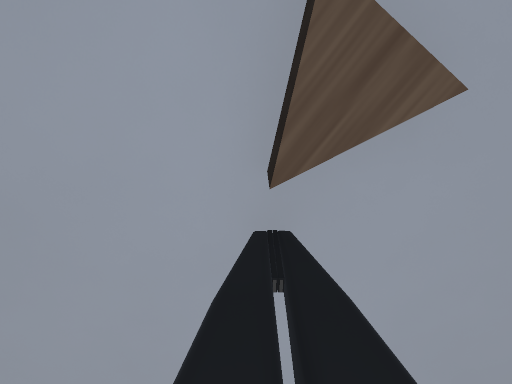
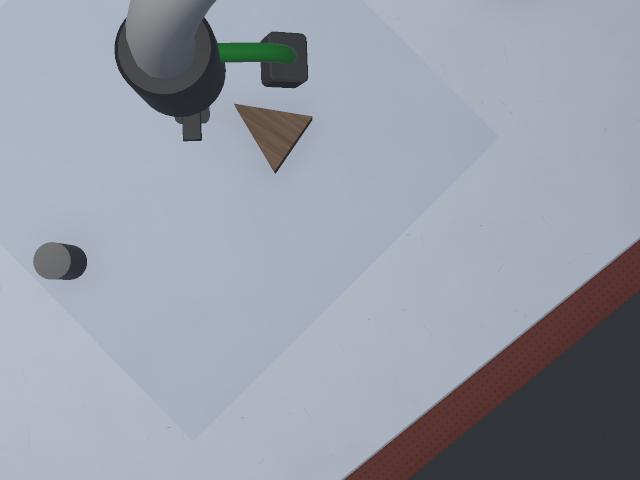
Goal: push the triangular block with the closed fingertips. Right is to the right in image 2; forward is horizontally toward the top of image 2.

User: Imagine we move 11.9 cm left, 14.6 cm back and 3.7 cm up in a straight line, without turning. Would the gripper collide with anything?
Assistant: Yes.
